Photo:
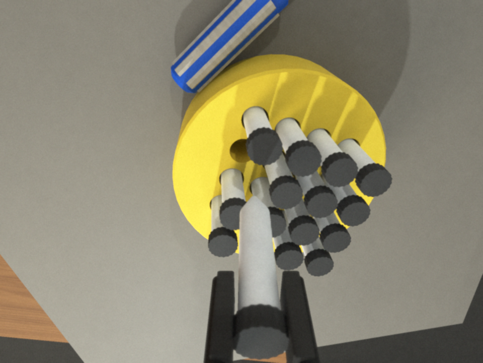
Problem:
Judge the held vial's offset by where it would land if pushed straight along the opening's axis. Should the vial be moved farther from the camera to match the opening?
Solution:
No
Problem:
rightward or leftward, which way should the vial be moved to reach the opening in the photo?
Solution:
leftward
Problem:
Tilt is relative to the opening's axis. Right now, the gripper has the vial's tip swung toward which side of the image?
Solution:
Right
